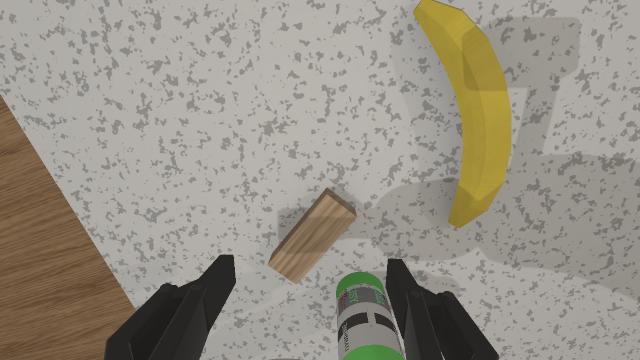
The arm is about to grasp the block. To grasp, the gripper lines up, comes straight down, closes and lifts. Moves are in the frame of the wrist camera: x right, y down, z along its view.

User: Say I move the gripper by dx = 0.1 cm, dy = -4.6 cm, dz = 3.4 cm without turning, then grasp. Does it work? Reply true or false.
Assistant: false
